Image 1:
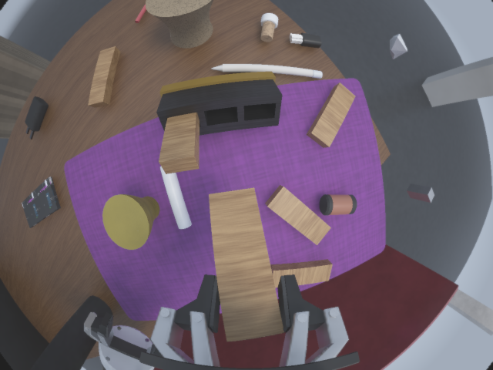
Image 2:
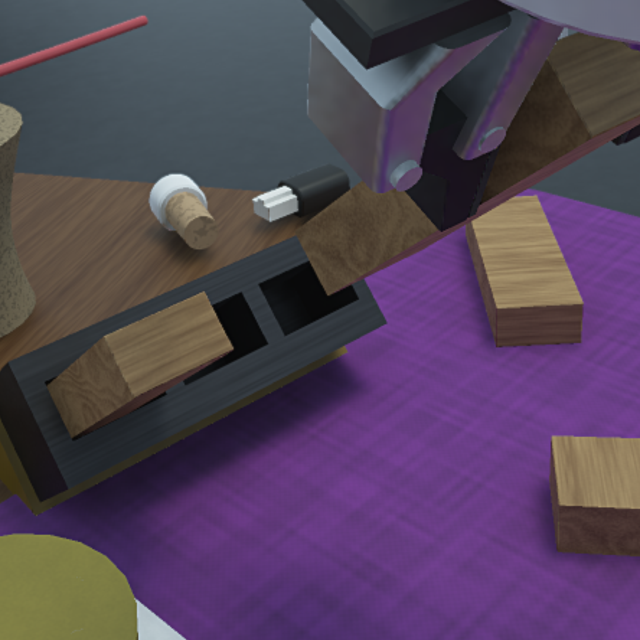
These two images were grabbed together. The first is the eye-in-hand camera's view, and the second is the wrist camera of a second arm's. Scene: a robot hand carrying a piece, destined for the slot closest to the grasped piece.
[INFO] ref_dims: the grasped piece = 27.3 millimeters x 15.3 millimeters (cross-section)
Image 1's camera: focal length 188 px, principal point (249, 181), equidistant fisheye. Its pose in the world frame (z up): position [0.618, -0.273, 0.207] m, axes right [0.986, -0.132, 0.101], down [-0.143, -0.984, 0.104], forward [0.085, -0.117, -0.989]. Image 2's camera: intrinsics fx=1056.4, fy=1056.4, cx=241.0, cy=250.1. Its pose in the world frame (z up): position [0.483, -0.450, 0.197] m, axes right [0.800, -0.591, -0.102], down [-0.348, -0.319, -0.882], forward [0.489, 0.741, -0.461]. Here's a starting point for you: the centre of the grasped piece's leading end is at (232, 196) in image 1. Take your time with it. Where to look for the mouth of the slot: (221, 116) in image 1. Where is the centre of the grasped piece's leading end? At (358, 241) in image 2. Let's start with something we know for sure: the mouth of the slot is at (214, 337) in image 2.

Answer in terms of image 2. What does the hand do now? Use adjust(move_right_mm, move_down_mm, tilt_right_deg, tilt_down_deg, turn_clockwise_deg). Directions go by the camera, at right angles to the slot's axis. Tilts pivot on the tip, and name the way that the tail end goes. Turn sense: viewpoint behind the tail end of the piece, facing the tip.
adjust(-0.7, 0.6, 0, 0, 0)
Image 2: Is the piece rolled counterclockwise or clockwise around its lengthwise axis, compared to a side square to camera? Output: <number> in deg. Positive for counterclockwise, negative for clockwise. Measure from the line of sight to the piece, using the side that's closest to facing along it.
-7
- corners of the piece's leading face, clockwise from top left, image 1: (208, 193), (254, 187), (253, 199), (213, 205)
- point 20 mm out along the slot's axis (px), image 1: (223, 130)
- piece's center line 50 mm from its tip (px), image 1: (245, 278)
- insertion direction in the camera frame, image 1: [-0.17, -0.83, 0.54]
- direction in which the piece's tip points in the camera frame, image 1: [-0.17, -0.83, 0.54]
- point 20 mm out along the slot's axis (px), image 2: (241, 319)
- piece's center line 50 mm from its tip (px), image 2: (497, 150)
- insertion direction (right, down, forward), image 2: [-0.39, 0.31, 0.86]
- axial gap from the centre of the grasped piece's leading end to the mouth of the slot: 83.4 mm
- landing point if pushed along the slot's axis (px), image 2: (216, 335)
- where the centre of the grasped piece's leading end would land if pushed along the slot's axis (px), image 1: (222, 116)
